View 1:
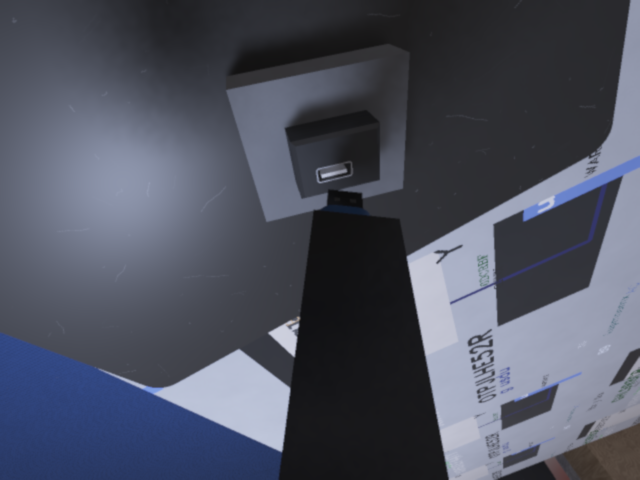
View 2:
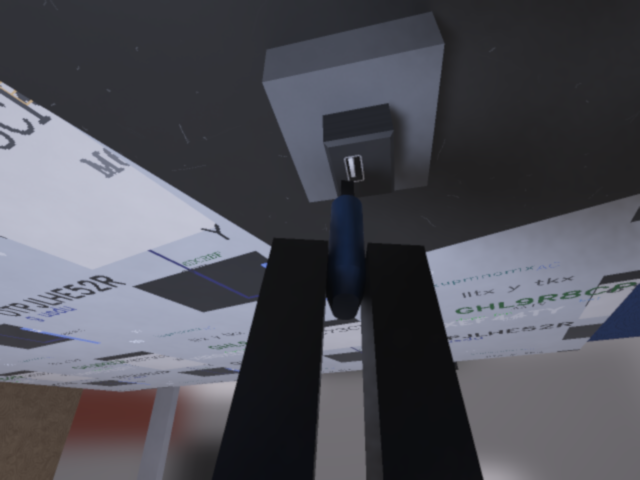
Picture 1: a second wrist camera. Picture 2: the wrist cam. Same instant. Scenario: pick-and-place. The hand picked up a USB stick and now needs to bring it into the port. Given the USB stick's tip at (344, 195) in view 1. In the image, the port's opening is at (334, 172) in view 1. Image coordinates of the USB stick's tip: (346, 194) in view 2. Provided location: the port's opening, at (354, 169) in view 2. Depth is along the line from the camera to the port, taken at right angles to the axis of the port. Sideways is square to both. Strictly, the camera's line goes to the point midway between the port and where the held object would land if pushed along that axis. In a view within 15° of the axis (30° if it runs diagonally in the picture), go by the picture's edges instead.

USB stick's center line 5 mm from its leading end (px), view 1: (344, 204)
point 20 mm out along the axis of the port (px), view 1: (351, 201)
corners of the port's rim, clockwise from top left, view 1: (317, 169), (350, 161), (351, 174), (318, 182)
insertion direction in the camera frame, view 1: [-0.23, -0.62, 0.75]
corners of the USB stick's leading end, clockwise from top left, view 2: (340, 179), (354, 180), (351, 208), (338, 208)
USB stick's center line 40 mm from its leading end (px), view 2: (345, 284)
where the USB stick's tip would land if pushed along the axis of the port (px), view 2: (344, 171)
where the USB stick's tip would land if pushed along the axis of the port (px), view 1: (336, 180)

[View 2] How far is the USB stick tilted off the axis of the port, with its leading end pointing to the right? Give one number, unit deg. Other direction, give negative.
2.1

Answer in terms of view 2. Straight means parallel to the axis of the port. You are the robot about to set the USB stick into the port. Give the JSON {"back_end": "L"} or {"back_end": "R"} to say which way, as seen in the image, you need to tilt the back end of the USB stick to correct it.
{"back_end": "R"}

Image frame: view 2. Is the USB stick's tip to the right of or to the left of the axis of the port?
left

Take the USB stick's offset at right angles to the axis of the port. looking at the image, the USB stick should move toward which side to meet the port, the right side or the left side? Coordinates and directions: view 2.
the right side

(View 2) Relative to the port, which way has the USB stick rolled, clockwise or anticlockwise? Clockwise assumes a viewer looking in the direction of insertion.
clockwise

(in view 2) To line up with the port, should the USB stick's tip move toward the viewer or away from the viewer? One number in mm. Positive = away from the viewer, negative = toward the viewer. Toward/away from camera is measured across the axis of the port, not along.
0

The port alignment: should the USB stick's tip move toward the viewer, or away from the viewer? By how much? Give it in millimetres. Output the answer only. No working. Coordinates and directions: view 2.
0 mm

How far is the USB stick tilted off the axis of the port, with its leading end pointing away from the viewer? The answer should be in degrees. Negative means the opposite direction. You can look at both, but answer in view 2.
17.0

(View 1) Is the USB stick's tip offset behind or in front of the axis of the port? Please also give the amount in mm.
behind, 4 mm

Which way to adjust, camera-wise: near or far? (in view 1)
Near.
